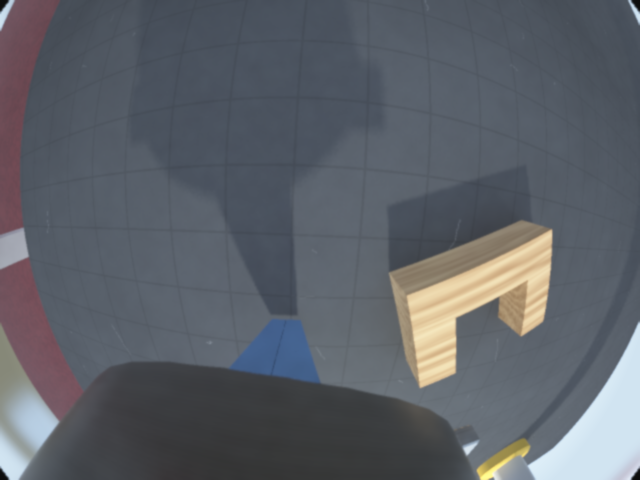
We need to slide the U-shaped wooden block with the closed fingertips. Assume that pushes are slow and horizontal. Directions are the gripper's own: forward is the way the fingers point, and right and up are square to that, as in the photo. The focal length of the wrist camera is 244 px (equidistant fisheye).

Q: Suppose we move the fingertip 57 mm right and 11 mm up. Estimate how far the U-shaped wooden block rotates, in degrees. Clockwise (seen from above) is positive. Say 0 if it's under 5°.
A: 0
